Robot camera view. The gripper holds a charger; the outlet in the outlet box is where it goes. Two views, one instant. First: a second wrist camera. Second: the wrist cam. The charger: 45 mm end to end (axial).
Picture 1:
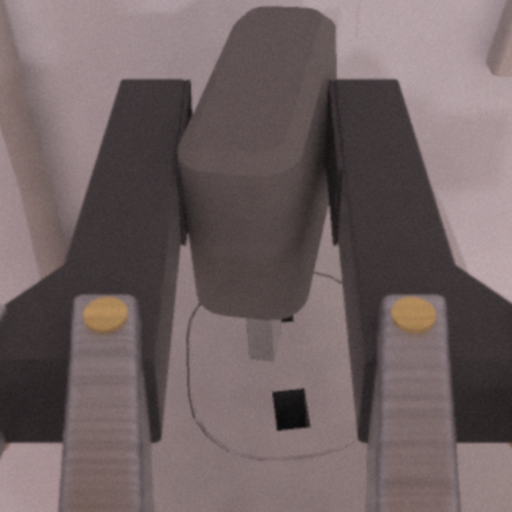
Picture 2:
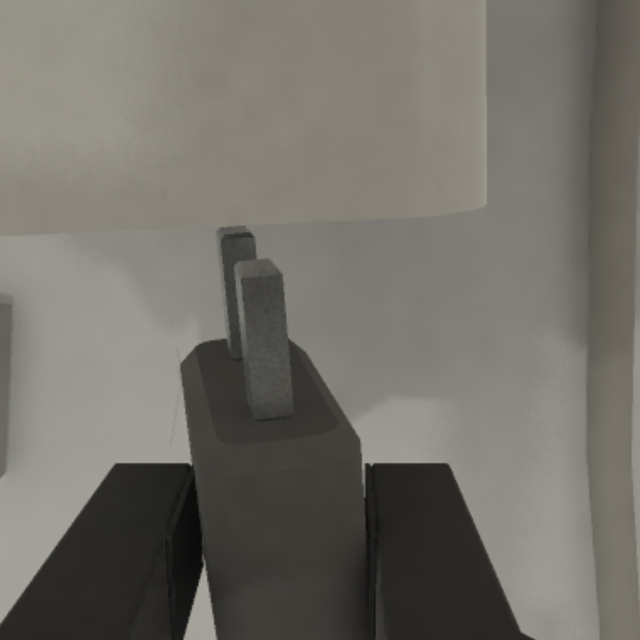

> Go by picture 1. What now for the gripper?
Turn the charger 16° anticlockwise, as seen from its rear end. Move the charger 5.8 mm toward the viewer. Then slide it straight in.
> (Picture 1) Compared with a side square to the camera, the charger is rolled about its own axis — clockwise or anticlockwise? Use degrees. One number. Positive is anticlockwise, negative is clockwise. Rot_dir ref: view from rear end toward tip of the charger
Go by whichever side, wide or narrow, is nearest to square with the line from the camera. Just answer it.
-13
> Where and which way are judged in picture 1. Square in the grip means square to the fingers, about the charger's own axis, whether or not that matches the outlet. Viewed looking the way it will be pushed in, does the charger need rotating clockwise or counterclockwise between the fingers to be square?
counterclockwise
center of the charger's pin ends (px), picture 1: (278, 298)
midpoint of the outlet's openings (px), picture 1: (283, 355)
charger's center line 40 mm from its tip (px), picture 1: (265, 98)
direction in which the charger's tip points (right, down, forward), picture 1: [0.06, 0.82, 0.57]
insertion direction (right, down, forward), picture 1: [0.06, 0.81, 0.59]
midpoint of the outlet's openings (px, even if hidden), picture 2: (228, 178)
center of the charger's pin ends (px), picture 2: (244, 245)
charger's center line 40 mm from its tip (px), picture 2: (275, 573)
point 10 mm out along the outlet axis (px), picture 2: (237, 278)
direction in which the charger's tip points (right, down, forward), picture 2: [-0.06, -0.93, -0.37]
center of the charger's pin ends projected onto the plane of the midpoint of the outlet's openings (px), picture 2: (238, 173)
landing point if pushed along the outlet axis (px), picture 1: (280, 329)
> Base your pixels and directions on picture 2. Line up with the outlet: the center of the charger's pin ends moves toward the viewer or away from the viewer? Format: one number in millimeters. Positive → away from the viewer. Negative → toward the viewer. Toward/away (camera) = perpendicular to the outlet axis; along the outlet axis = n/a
-5.8
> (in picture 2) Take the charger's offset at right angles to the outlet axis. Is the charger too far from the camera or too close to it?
Too far from the camera, by 5.8 mm.
